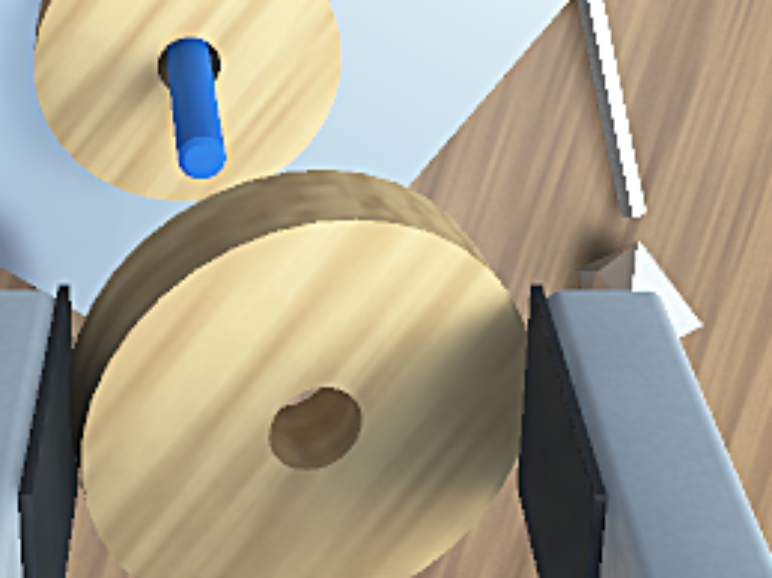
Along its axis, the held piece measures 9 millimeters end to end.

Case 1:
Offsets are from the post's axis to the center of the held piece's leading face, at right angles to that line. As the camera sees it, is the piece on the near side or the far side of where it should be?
the near side
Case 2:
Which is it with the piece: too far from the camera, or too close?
Too close to the camera, 1.9 mm.
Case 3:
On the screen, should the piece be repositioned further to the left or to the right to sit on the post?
It should be repositioned further to the left.
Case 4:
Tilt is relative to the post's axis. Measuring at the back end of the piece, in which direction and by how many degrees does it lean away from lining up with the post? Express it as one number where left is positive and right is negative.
-9°
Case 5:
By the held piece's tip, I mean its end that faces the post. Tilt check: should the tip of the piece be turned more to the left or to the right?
right
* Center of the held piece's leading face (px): (287, 367)
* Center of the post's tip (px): (202, 160)
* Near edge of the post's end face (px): (199, 144)
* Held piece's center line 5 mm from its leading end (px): (302, 399)
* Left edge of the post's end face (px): (184, 164)
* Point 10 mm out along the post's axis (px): (208, 203)
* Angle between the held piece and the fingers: 14°
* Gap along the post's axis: 44.7 mm
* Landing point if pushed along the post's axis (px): (243, 140)
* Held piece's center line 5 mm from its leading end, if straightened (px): (294, 400)
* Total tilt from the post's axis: 9°
